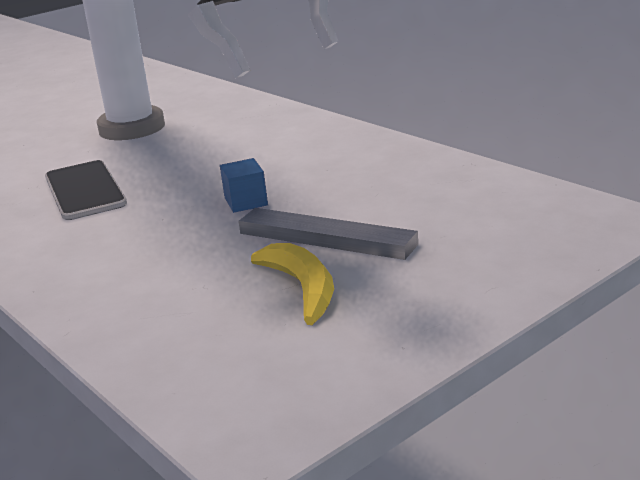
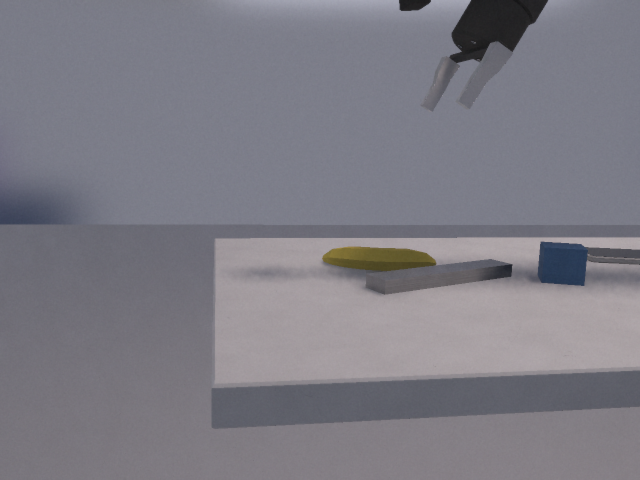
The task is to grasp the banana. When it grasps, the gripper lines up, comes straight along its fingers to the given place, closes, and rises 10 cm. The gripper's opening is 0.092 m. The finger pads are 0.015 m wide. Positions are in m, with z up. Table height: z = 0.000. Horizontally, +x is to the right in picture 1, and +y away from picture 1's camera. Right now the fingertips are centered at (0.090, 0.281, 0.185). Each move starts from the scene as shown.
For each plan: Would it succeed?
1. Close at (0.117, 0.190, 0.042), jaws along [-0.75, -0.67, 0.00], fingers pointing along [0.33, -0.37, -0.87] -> No
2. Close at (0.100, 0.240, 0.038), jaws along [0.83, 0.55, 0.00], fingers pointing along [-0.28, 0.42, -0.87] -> No
